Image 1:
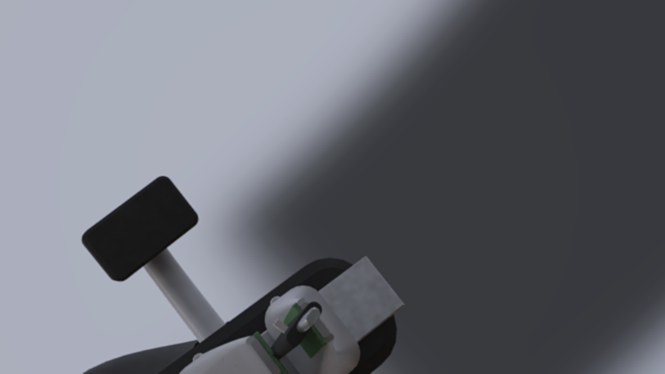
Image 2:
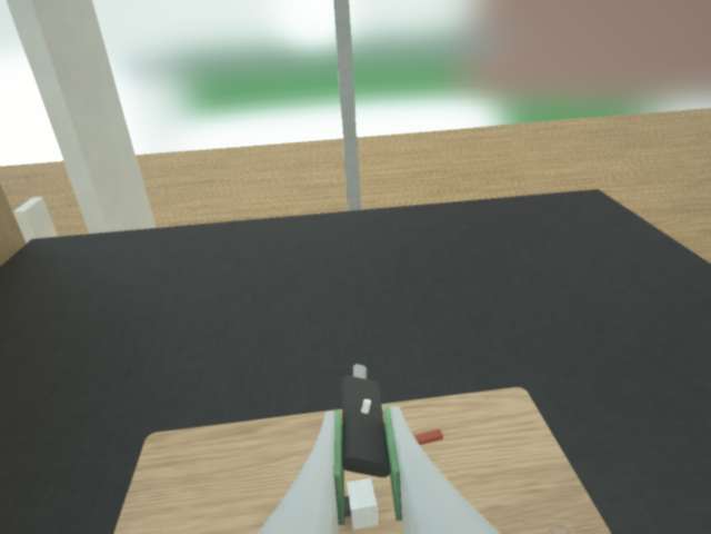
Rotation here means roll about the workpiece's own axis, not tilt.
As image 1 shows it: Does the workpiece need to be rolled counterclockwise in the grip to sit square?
No
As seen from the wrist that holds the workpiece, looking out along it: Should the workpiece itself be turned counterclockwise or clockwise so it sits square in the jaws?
Counterclockwise
